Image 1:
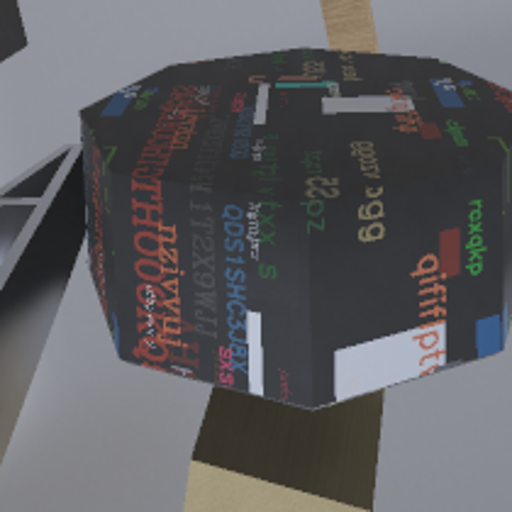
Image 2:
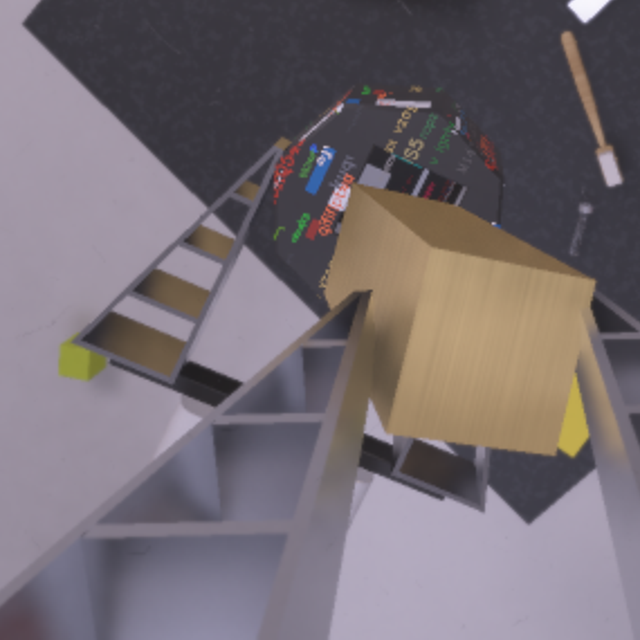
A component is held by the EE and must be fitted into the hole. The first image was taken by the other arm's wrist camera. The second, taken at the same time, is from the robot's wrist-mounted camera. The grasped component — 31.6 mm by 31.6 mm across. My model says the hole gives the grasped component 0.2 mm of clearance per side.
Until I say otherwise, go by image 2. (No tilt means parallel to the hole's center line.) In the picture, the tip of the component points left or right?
left
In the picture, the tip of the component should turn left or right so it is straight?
right
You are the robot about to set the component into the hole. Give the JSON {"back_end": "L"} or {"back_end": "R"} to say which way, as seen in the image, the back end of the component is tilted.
{"back_end": "R"}
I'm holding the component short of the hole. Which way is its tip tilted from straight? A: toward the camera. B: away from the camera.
B
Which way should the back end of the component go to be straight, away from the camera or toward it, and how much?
Away from the camera, 15.9 degrees.
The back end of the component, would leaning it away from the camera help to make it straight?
Yes
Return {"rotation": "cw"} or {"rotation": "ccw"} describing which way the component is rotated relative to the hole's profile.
{"rotation": "ccw"}
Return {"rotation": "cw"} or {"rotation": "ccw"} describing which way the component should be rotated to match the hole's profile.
{"rotation": "cw"}
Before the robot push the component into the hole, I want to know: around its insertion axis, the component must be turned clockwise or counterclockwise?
Clockwise
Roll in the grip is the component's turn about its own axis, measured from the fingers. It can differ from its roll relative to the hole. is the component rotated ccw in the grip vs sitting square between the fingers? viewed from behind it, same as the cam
no
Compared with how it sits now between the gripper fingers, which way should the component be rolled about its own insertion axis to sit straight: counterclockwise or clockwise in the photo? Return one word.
counterclockwise
